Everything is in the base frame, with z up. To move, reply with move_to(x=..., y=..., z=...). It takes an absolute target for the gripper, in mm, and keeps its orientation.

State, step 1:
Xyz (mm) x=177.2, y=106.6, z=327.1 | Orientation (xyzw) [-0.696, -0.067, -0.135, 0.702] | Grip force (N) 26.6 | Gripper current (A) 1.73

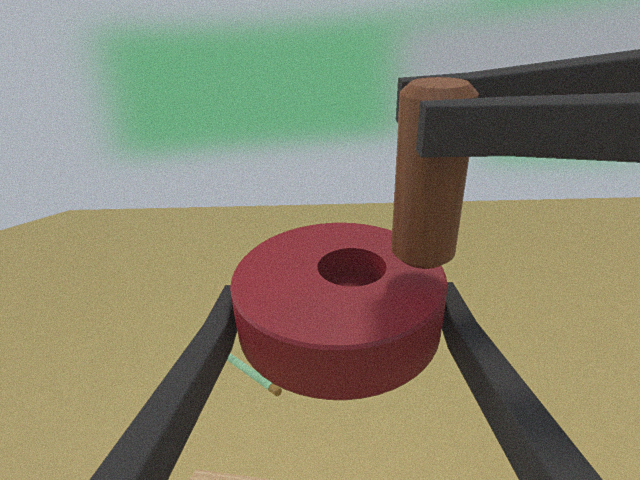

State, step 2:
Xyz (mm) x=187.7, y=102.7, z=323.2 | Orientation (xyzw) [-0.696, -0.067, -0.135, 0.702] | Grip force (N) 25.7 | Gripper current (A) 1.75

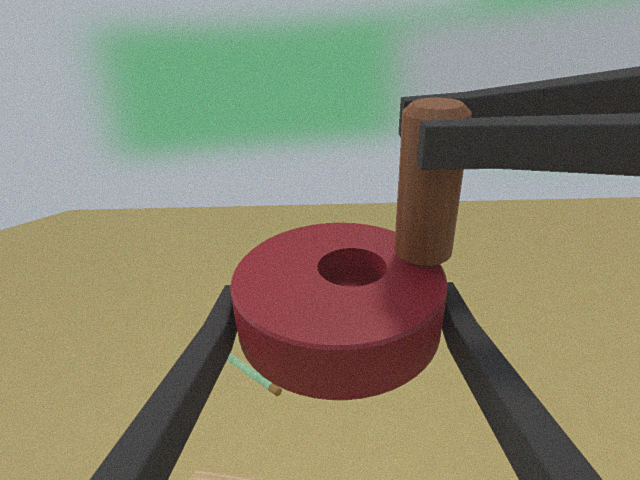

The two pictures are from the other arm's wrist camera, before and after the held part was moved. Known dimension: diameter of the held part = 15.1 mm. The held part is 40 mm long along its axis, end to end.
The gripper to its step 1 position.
move_to(x=177.2, y=106.6, z=327.1)
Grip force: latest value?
25.7 N
